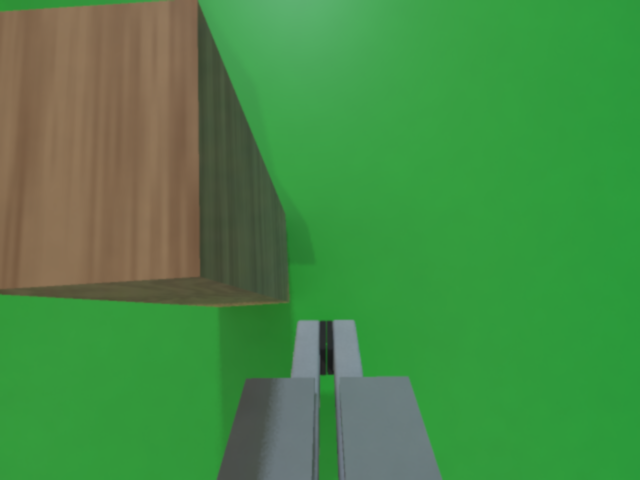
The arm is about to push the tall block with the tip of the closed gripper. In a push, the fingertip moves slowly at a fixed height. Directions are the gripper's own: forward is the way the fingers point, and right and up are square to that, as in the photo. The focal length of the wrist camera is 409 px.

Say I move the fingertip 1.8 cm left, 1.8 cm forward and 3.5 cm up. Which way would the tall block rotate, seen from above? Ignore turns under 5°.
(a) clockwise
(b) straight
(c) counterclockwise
c
